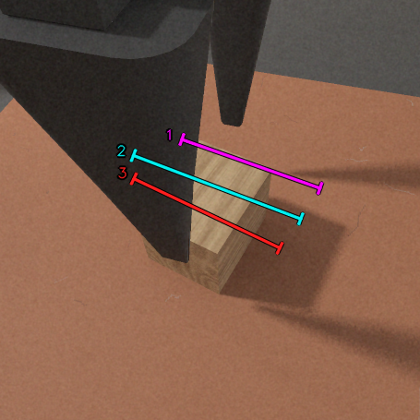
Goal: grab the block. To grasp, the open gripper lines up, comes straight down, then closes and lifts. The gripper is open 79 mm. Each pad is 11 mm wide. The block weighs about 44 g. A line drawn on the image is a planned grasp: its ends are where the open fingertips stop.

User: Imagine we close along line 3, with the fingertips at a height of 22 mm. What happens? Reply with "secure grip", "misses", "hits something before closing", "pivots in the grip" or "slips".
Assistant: secure grip
